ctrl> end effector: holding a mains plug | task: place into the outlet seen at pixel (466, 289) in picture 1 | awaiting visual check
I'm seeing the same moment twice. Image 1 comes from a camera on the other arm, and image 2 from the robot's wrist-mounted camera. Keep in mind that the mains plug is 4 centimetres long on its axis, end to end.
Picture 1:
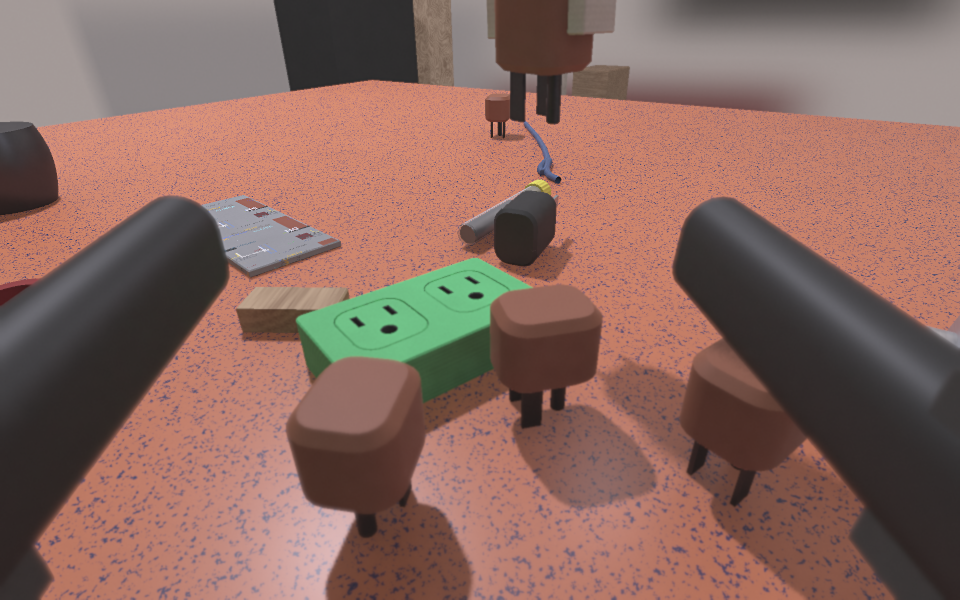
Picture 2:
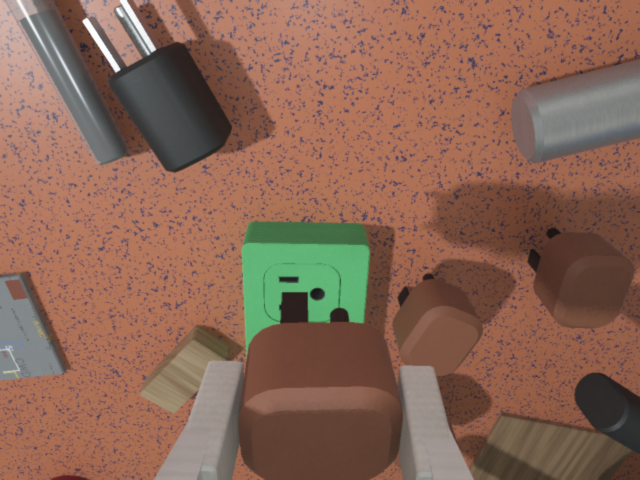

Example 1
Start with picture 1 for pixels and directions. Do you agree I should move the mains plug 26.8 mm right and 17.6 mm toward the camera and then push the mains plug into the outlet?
No. That move goes the wrong way. Shift the mains plug 26.8 mm left and 17.6 mm toward the camera. Then push it straight in.
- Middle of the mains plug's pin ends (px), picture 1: (540, 120)
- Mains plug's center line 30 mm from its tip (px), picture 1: (543, 24)
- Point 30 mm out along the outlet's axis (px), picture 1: (464, 215)
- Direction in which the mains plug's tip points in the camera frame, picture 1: [0.03, 0.85, 0.52]
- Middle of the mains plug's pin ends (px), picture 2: (315, 314)
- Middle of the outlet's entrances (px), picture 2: (302, 294)
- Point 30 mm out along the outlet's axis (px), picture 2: (301, 343)
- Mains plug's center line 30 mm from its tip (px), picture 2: (319, 406)
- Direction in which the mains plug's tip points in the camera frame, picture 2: [-0.05, -0.48, 0.88]
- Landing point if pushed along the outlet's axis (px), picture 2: (313, 218)
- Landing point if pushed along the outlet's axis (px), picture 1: (534, 269)
